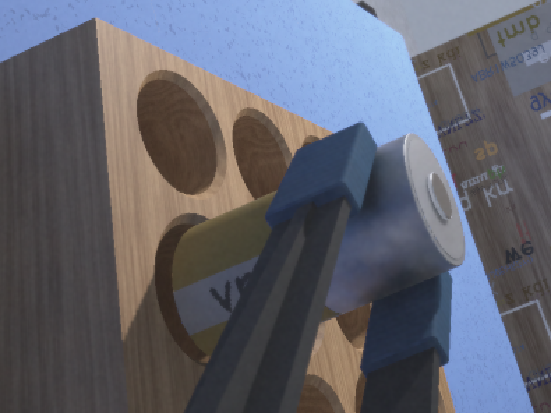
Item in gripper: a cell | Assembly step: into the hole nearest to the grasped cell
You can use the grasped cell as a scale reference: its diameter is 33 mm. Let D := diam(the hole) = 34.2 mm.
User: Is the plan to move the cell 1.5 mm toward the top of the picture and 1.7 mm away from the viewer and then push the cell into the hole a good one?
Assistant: Yes. It's already straight, so go ahead.

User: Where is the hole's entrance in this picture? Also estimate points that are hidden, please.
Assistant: [206, 287]

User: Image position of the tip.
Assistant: [214, 290]

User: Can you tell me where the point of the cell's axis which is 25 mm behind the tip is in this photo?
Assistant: [304, 253]

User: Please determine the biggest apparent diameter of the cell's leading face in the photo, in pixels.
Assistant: 138

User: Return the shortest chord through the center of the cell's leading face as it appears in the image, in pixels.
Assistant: 78

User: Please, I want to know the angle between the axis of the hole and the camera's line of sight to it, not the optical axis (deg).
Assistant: 57.4

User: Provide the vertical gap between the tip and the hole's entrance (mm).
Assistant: 2.9

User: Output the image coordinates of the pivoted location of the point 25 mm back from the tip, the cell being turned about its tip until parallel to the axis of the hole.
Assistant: [303, 252]

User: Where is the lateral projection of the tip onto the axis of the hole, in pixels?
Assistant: [216, 282]

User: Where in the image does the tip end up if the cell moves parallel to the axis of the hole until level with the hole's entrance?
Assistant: [204, 294]
